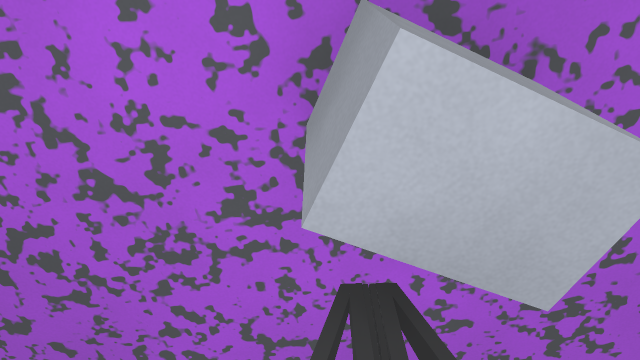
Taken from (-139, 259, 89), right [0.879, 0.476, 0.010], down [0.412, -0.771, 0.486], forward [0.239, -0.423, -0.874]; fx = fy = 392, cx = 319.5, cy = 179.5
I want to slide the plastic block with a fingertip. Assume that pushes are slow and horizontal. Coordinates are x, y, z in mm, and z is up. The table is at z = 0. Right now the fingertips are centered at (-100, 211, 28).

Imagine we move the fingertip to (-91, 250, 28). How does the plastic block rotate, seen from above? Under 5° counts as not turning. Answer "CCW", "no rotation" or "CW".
CCW

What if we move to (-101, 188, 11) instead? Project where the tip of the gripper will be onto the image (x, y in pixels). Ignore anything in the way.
(315, 298)
